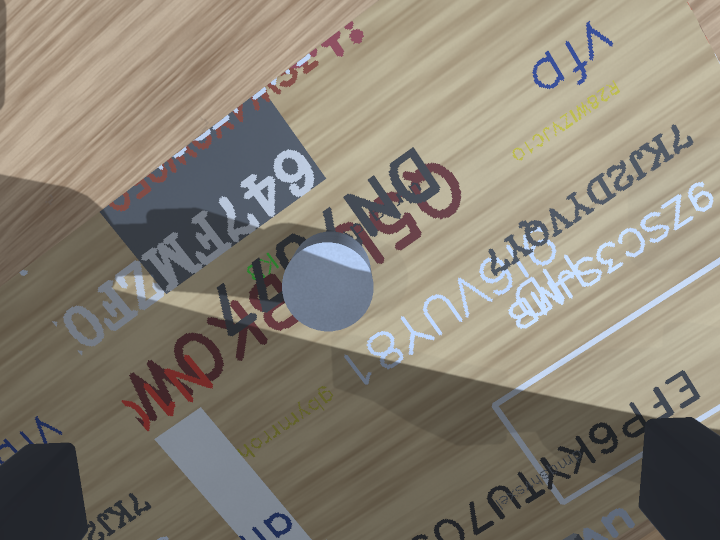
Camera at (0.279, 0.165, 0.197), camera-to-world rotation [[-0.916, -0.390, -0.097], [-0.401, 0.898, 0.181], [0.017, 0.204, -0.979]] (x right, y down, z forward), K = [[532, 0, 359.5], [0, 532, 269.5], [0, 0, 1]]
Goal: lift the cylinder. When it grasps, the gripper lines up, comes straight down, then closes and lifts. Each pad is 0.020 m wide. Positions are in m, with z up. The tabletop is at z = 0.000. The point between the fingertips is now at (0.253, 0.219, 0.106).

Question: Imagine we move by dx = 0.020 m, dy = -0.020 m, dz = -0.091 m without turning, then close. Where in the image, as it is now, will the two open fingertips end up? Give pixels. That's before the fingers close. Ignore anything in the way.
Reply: (173, 261) and (481, 250)

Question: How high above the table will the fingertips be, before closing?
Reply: 0.015 m

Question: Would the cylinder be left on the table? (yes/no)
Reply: no

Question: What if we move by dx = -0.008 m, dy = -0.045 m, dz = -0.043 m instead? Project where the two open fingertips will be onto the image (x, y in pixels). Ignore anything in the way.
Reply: (248, 253) and (664, 237)

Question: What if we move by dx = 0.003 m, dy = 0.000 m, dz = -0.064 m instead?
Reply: (175, 360) and (523, 346)

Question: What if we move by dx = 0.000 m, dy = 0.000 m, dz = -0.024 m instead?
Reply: (133, 426) and (586, 408)

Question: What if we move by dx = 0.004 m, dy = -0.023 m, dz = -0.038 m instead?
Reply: (168, 317) and (592, 301)

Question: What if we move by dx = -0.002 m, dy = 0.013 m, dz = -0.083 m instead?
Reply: (194, 378) and (502, 366)

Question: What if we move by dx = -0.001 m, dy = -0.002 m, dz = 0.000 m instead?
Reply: (92, 482) and (653, 459)
